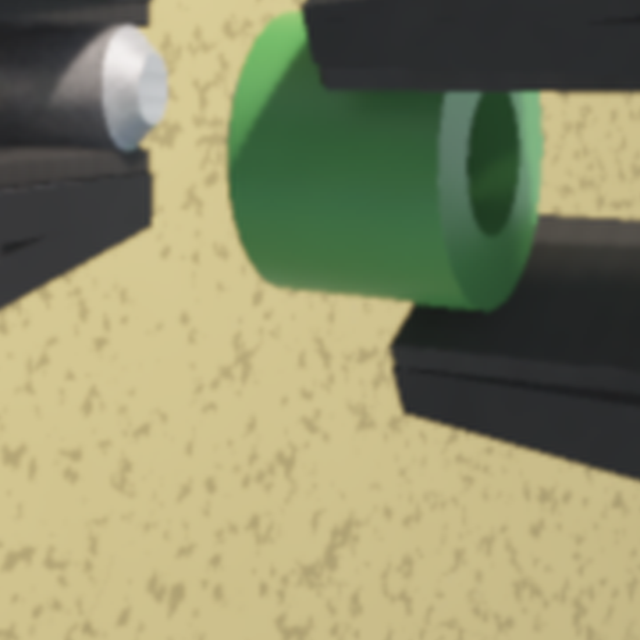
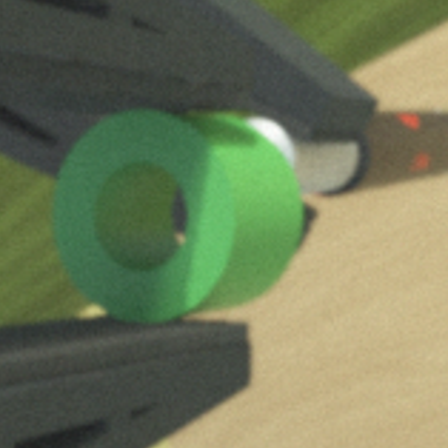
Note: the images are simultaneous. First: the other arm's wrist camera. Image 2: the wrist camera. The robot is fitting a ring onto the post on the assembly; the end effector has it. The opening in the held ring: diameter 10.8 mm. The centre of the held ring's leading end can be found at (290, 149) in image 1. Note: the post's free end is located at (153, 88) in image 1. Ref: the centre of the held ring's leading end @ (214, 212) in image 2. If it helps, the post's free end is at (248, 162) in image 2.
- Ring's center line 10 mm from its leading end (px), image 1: (417, 155)
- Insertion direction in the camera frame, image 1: [-0.88, 0.00, 0.48]
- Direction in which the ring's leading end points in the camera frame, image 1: [-0.81, -0.02, 0.58]
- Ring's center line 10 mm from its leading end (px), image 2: (168, 215)
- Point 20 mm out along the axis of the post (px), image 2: (179, 169)
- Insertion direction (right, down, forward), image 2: [0.41, -0.05, 0.91]
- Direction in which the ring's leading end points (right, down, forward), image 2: [0.51, 0.00, 0.86]
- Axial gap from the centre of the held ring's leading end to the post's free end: 10 mm
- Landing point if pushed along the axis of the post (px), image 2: (247, 206)
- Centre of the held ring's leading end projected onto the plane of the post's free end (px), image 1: (165, 146)
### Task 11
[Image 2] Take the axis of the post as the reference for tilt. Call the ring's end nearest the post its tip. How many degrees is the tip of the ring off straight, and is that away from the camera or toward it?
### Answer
6°, toward the camera
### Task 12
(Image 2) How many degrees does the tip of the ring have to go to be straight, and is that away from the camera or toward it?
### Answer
6°, away from the camera
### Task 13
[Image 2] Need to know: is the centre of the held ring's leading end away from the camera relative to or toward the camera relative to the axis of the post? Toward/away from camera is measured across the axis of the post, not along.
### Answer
Away
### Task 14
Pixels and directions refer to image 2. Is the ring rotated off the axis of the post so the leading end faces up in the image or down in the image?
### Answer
Down
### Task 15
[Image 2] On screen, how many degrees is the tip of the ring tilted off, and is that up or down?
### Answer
4°, down
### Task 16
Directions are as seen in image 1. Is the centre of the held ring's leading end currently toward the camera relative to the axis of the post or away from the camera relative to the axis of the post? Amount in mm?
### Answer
3 mm away
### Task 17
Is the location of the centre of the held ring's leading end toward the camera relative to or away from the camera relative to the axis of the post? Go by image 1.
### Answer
Away
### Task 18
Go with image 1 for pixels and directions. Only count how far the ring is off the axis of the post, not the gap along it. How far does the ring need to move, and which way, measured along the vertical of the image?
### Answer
4 mm toward the top
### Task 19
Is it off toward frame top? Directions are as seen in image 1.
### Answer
No
